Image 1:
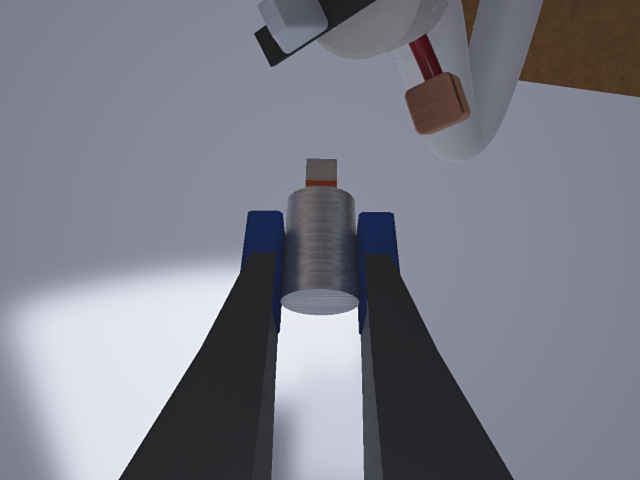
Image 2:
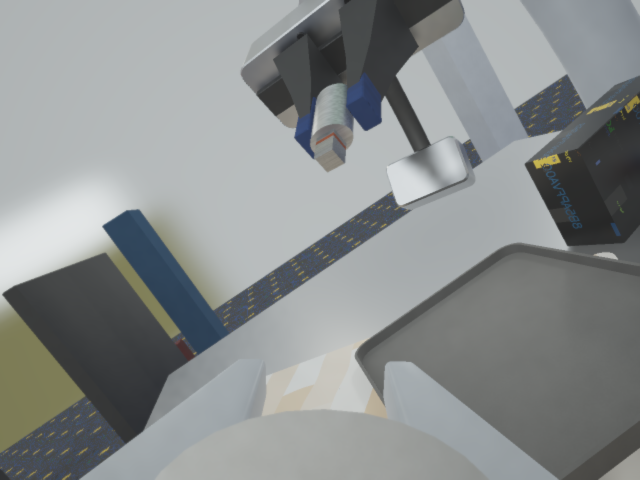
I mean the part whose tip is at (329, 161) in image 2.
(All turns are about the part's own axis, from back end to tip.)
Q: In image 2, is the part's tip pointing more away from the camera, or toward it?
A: toward

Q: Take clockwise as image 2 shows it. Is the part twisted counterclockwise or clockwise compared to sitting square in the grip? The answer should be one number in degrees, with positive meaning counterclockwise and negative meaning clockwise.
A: 0
